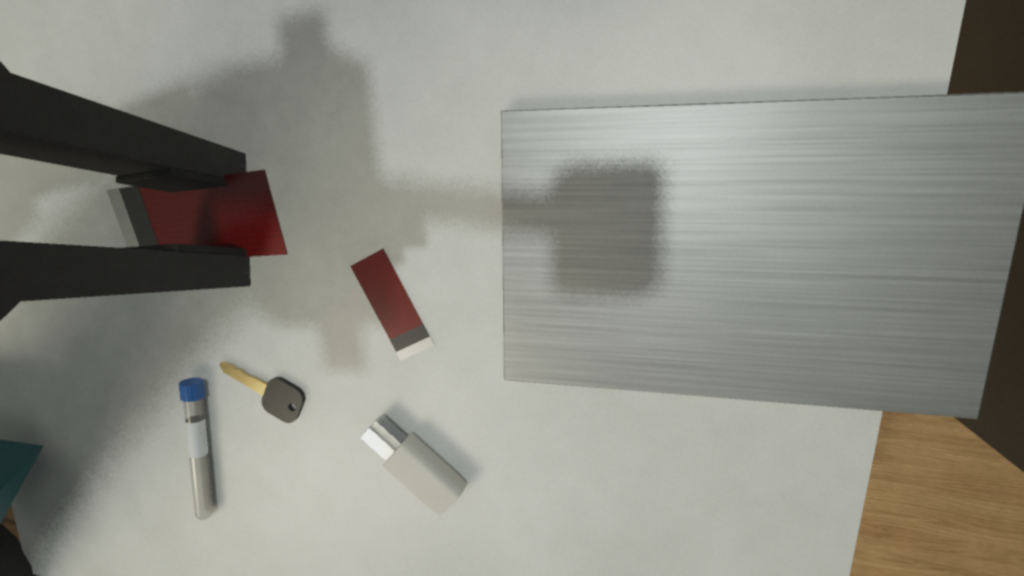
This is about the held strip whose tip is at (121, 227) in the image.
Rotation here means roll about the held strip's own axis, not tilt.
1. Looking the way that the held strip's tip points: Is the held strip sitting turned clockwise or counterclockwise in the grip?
Counterclockwise
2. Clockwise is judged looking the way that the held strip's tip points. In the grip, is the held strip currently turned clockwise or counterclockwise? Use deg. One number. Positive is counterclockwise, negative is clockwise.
18.3
